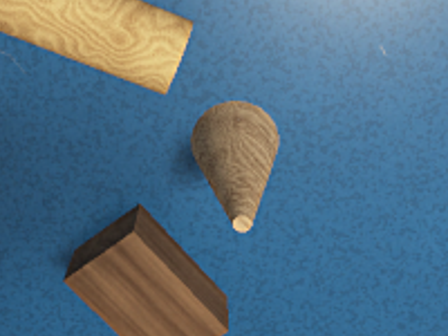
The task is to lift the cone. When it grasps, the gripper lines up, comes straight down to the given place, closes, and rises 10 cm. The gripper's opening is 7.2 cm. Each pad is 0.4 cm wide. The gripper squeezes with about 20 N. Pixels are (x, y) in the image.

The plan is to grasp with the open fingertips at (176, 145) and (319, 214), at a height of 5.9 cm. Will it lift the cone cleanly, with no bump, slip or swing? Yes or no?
No
